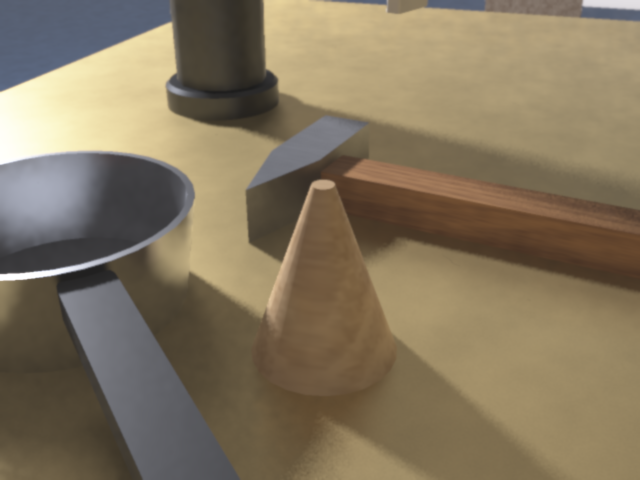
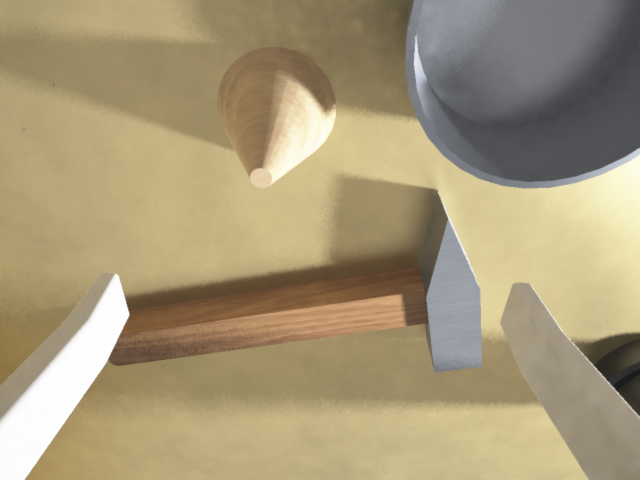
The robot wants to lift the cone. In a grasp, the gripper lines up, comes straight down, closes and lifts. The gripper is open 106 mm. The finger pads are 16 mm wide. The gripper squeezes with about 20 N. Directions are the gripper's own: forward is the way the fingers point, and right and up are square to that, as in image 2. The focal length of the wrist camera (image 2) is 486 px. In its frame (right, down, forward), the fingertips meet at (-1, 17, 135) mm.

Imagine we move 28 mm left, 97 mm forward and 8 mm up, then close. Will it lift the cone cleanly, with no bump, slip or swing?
Yes.

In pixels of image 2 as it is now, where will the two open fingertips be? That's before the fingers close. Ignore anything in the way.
(131, 129) and (377, 135)

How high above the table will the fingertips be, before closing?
47 mm

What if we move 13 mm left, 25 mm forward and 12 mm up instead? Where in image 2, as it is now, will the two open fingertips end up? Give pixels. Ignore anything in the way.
(99, 210) and (447, 218)

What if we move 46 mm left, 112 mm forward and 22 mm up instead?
(94, 83) and (336, 89)

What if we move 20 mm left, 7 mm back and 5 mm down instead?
(43, 326) and (434, 335)

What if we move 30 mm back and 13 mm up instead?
(61, 344) and (564, 355)

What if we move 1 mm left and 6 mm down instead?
(123, 312) and (495, 320)

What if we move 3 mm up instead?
(121, 286) and (508, 294)

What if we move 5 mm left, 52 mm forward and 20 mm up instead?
(147, 147) and (458, 155)
